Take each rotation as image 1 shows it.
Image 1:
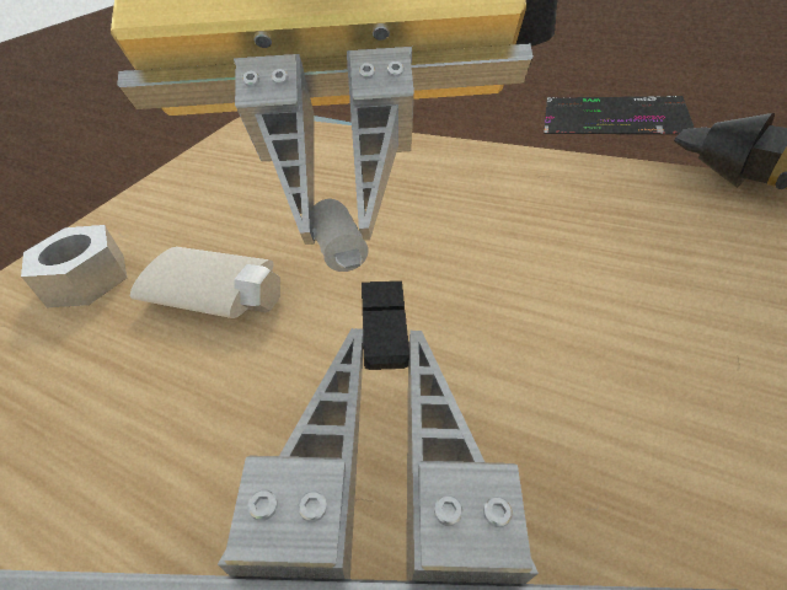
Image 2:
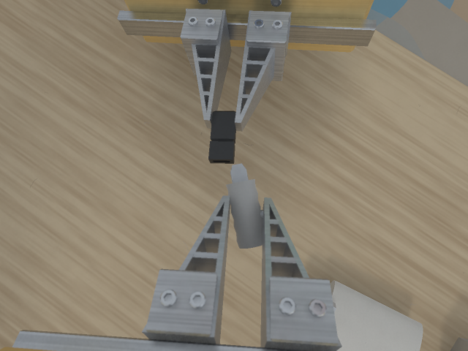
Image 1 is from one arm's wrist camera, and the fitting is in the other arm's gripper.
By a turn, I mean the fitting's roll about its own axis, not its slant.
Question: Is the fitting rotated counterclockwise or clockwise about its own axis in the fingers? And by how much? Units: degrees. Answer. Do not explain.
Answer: counterclockwise, 2°
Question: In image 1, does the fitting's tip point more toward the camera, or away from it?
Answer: toward
